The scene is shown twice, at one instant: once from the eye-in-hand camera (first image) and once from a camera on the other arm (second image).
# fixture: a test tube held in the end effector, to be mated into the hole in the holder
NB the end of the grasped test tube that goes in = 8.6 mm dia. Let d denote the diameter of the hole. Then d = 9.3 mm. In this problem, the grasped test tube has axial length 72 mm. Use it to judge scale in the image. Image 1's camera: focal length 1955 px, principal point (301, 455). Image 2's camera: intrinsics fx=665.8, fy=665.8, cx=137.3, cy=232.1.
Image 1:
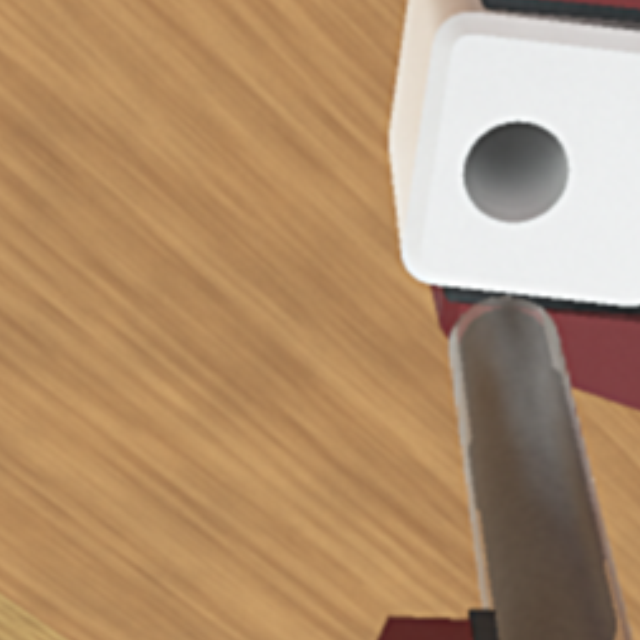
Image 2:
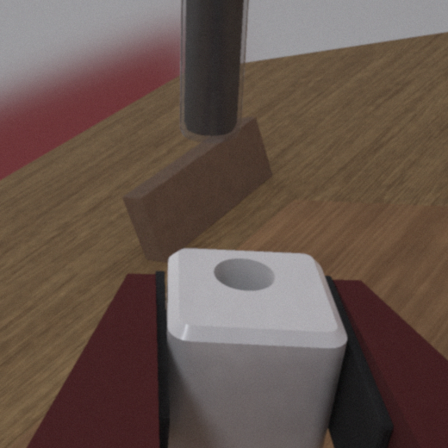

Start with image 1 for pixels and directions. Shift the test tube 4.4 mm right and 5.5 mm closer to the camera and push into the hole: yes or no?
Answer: No. Tilt the test tube's rear end 2° closer to the camera, pivoting on its tip. Then make that move, and push it straight in.
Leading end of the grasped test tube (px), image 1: (502, 341)
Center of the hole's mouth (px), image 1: (516, 172)
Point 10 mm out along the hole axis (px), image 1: (527, 211)
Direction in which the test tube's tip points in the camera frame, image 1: [0.01, -0.49, 0.87]
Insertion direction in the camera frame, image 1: [0.00, -0.45, 0.89]
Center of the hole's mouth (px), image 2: (244, 274)
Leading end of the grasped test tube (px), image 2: (210, 133)
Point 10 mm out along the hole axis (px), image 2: (251, 215)
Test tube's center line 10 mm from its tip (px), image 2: (212, 61)
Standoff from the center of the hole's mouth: 21.6 mm
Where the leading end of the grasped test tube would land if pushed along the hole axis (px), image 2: (199, 265)
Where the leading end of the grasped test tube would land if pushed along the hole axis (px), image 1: (481, 244)

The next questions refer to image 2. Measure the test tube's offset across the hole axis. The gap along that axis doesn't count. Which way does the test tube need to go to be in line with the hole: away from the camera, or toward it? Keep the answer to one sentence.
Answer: It needs to go toward the camera.

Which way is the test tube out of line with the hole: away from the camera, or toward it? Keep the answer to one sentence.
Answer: It is out of line away from the camera.
